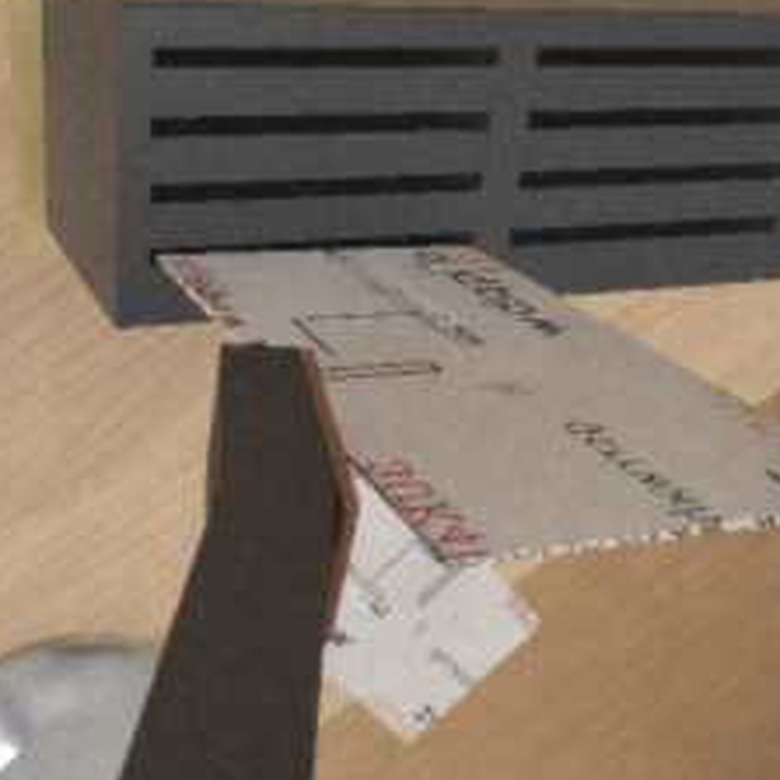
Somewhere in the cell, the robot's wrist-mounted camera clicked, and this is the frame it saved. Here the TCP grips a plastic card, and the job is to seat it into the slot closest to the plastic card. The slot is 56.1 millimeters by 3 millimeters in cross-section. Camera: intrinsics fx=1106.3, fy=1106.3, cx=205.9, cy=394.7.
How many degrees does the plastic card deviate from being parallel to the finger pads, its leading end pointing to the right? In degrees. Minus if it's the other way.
-14
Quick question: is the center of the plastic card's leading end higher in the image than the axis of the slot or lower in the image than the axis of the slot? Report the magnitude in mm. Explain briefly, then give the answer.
Leading end at (320, 253), slot at (319, 248)
Gap along the axis ≈ 0.9 mm
Pushed straight in, it lands at (318, 251)
Its miss has a component of 2.6 px toward the bottom of the picture
Scale that way ≈ 6.05 px/mm
Offset = 2.6 / 6.05 = 0.4 mm
Answer: Lower, 0.4 mm
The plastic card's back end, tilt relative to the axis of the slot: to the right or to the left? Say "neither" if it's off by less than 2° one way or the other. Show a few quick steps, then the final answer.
Leading end at (320, 253)
50 mm back along its center line: (492, 377)
If it were straight, that would be at (483, 369)
The difference has a component of 9.6 px to the right
At about 7.42 px/mm, that's 9.6 / 7.42 = 1.3 mm
Its back end leans asin(1.3 / 50) = 1° that way, so its leading end points to the left
Answer: neither
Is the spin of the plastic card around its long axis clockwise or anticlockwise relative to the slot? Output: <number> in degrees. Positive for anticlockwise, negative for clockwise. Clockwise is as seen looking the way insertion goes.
-2
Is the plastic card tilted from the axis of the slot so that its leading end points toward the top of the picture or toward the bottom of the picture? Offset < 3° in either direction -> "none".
none
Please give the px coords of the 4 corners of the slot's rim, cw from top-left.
(149, 248), (475, 231), (472, 249), (148, 267)
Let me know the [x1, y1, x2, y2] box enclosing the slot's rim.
[148, 231, 475, 267]
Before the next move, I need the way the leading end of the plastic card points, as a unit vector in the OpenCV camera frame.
[-0.33, -0.41, 0.85]
